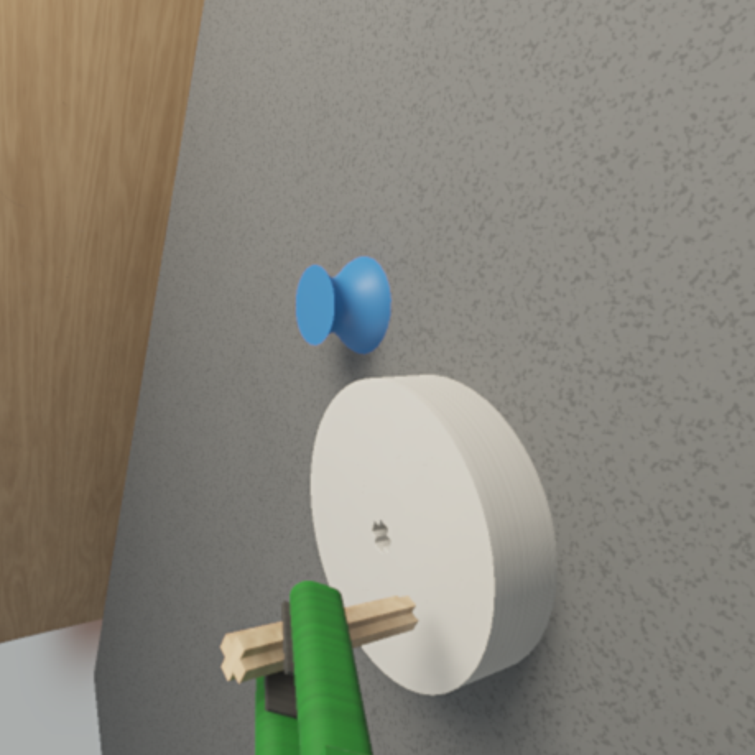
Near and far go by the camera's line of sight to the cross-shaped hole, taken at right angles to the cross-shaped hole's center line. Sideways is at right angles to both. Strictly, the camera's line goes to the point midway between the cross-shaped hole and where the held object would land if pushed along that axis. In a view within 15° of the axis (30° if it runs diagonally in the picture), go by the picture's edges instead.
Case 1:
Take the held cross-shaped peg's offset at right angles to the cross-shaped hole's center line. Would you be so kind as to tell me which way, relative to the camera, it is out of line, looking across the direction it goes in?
Toward the camera
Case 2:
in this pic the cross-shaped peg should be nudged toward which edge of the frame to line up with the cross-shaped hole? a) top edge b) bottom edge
a
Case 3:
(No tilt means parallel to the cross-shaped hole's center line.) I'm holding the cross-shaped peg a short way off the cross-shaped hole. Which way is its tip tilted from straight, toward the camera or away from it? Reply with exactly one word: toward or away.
away
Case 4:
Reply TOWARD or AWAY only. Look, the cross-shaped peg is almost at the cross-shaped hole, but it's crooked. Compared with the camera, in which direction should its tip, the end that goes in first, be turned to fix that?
TOWARD
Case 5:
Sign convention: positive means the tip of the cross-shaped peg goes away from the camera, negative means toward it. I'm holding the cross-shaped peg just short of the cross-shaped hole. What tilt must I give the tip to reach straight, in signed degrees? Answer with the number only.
-16.5
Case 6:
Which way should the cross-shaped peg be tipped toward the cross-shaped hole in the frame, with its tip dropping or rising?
rising
